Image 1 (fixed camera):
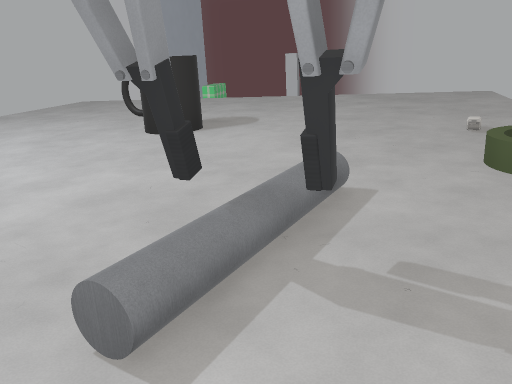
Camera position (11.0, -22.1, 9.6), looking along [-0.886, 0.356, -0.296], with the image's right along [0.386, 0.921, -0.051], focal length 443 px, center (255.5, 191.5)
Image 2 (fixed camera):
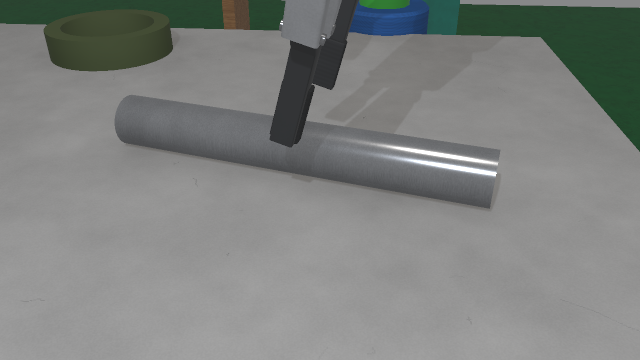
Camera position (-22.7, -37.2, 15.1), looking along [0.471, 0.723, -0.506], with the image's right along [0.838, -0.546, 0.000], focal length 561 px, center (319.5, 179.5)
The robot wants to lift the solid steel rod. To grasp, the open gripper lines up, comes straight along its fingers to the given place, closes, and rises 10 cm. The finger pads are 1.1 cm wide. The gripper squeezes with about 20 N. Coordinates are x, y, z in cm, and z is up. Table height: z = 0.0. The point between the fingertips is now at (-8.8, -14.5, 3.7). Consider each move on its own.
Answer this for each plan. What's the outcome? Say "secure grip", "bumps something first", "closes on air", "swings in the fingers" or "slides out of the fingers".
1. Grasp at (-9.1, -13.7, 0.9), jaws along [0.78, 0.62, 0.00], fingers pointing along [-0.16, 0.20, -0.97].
secure grip
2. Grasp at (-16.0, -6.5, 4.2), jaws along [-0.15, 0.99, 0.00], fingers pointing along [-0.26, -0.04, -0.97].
closes on air
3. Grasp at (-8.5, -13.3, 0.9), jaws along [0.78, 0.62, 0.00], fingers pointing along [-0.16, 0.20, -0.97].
secure grip
